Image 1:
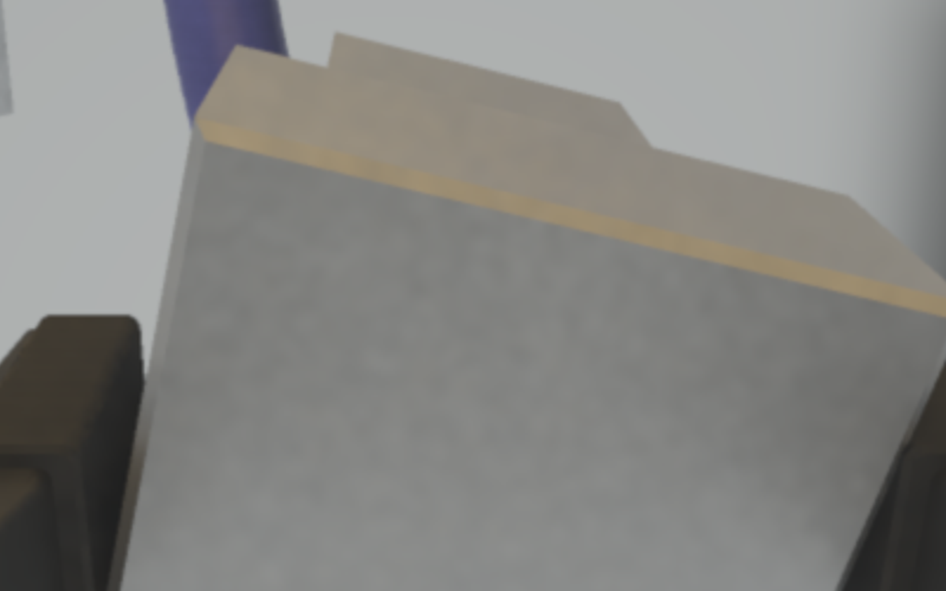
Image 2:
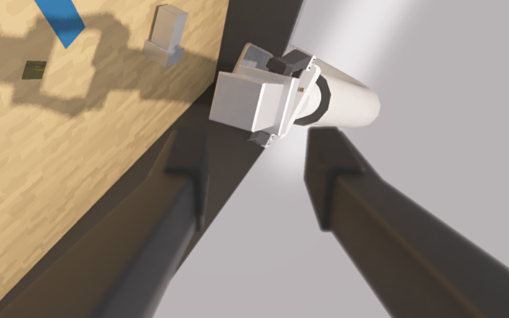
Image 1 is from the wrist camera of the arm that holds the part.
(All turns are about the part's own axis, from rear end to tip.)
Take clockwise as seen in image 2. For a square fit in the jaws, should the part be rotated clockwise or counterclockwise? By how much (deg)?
Clockwise, 13.7°
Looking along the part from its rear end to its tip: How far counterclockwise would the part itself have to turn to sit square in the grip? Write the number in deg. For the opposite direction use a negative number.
13.7
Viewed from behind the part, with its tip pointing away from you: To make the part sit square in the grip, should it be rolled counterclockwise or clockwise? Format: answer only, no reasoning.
Counterclockwise
